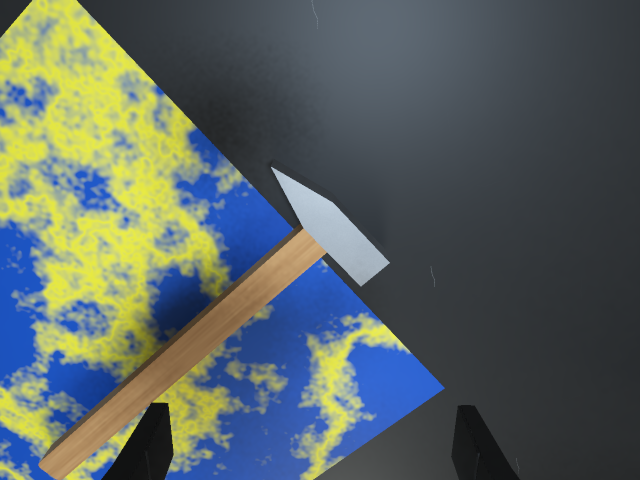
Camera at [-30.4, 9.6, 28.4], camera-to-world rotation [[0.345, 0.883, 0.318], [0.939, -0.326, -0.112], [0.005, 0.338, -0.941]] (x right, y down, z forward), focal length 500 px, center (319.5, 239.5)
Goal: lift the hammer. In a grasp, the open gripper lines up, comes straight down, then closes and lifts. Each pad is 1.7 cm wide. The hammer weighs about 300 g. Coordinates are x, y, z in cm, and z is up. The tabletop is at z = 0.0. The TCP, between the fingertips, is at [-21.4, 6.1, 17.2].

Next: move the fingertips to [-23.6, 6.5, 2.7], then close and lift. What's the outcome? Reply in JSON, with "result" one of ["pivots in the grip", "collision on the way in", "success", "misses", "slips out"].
{"result": "misses"}

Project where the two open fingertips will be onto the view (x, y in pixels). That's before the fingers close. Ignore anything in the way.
[233, 206] and [379, 208]

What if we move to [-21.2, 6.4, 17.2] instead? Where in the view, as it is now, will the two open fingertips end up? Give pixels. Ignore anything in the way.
[184, 431] and [466, 433]

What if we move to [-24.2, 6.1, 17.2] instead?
[123, 346] and [426, 349]

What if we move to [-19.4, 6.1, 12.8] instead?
[227, 388] and [437, 390]

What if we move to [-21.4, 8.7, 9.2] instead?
[278, 280] and [463, 282]

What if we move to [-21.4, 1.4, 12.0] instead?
[96, 370] and [300, 372]

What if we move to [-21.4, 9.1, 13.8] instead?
[280, 333] and [514, 335]

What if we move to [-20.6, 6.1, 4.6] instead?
[245, 271] and [395, 273]
